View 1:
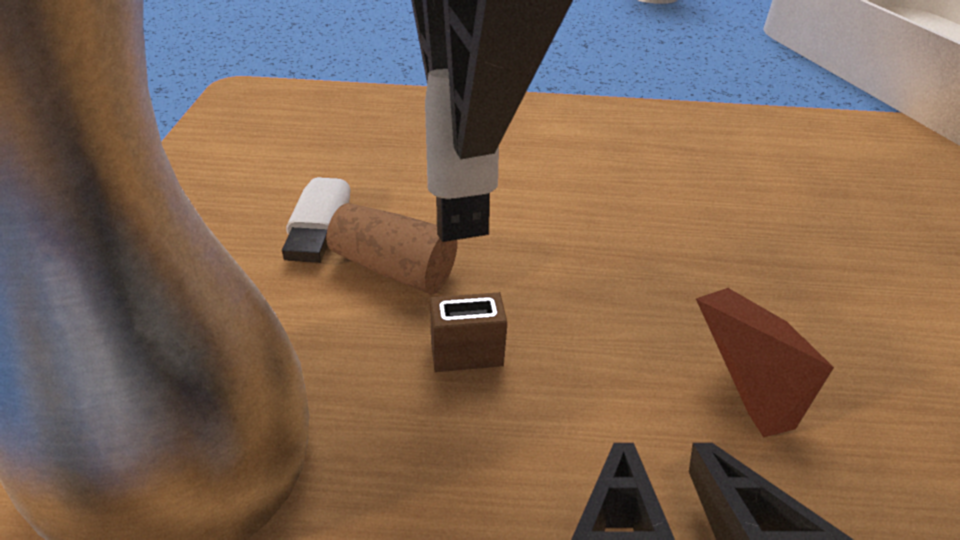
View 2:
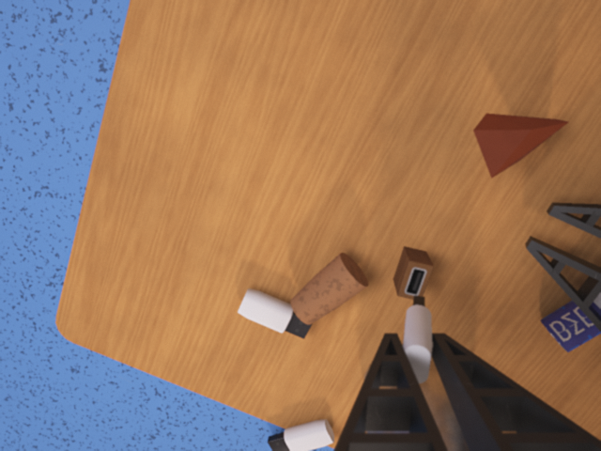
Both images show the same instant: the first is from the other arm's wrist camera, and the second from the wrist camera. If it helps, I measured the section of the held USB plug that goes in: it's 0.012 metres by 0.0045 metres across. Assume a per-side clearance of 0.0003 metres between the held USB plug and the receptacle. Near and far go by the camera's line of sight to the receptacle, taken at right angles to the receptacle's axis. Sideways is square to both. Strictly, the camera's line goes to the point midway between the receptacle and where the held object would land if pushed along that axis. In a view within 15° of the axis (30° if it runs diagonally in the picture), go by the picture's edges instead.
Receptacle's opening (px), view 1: (468, 308)
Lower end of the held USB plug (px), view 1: (463, 235)
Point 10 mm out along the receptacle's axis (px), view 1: (469, 280)
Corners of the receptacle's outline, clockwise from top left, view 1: (442, 303), (490, 300), (493, 313), (444, 317)
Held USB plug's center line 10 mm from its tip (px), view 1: (463, 196)
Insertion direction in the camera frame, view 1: [-0.03, 0.76, 0.65]
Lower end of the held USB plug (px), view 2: (418, 308)
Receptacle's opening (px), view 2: (415, 281)
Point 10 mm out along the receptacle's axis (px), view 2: (419, 292)
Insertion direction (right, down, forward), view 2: [0.09, -0.34, 0.94]
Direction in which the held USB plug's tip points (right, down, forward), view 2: [0.28, -0.29, 0.92]
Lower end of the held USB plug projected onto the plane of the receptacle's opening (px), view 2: (409, 283)
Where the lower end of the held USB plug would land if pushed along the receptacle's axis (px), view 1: (461, 302)
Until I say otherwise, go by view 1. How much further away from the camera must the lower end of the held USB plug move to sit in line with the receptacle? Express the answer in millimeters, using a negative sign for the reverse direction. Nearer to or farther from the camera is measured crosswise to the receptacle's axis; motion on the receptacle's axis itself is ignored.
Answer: -2.2
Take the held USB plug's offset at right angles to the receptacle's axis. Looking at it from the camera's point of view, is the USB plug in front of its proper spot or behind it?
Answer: behind
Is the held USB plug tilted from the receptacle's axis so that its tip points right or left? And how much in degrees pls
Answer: 1 degree right
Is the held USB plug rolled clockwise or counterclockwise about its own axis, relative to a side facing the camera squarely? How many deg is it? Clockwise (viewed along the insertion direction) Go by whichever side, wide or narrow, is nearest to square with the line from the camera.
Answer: 19 degrees counterclockwise
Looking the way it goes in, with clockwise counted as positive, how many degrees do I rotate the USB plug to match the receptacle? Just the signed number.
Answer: +12
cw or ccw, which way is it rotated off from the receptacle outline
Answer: ccw
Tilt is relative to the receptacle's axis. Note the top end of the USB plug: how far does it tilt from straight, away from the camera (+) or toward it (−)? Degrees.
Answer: 11°
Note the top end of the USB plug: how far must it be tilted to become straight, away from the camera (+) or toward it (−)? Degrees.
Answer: -11°
